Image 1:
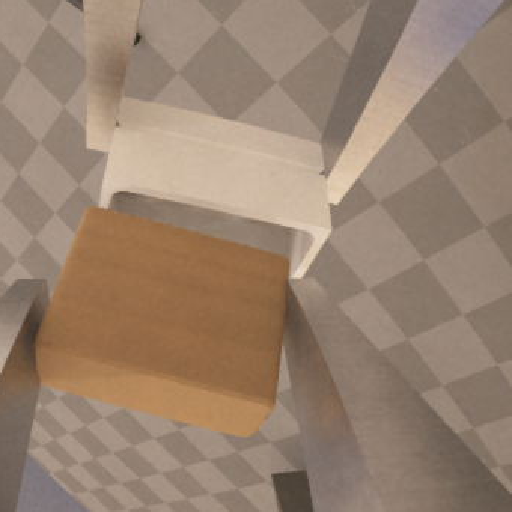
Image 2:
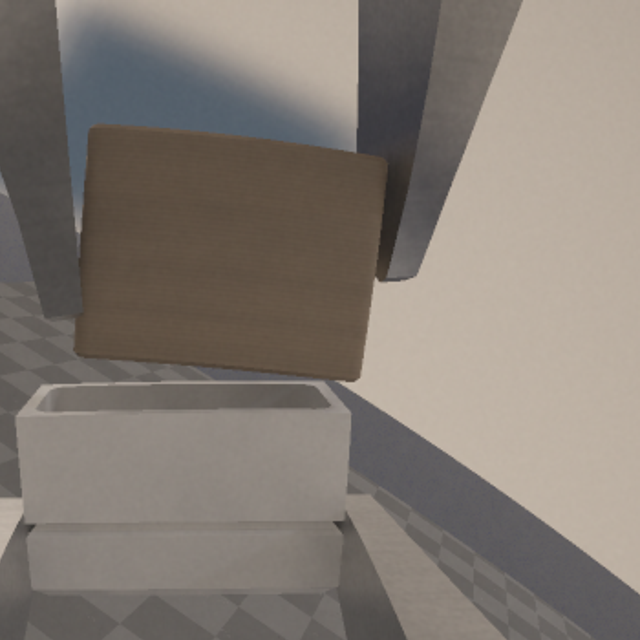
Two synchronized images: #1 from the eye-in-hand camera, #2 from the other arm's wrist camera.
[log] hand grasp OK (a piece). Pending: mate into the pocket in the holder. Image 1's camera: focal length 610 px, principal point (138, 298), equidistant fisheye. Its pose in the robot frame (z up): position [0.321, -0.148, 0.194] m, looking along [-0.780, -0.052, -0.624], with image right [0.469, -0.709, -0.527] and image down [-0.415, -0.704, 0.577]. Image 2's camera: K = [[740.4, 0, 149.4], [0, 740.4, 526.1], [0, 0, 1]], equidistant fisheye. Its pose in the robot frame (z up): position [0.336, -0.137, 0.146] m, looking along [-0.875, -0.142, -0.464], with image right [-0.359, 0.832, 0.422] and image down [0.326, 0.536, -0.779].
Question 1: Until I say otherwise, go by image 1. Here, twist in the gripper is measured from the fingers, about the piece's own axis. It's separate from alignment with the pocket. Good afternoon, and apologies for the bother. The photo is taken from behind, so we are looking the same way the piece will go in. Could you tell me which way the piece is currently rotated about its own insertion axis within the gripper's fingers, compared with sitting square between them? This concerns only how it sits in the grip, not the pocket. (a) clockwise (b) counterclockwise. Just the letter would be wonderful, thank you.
a
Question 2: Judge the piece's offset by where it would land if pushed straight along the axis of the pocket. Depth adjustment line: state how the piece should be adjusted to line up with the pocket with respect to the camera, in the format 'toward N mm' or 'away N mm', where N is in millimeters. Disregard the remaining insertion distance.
away 1 mm
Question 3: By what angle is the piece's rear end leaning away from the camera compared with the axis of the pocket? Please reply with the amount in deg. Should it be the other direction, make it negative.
-1
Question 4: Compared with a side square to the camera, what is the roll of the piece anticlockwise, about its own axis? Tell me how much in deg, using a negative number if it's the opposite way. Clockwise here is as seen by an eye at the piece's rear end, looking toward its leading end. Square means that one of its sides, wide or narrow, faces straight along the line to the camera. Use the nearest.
-2
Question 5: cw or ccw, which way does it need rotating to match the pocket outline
cw
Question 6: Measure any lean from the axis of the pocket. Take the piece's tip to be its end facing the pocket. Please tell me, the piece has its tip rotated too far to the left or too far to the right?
Too far to the right.
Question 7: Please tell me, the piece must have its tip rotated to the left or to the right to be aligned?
To the left.
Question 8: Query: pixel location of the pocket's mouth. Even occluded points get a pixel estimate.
(208, 238)
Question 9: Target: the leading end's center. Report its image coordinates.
(183, 253)
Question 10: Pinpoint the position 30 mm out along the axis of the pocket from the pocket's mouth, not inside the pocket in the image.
(196, 397)
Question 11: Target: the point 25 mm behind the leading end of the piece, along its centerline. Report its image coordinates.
(151, 385)
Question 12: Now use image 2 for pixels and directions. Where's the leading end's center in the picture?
(215, 359)
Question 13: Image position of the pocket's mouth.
(183, 395)
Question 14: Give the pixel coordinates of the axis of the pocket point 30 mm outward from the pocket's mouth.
(178, 150)
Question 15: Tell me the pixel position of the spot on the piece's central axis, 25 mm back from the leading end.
(236, 155)
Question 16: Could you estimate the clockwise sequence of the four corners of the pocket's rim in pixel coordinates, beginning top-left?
(51, 387), (313, 383), (334, 409), (32, 412)
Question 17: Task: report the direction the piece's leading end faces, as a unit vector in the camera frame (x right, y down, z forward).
[-0.08, 0.92, 0.39]
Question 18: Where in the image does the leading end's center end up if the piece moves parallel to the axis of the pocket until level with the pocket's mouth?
(215, 395)
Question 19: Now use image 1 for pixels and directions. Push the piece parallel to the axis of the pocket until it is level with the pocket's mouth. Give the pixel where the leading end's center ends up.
(185, 232)
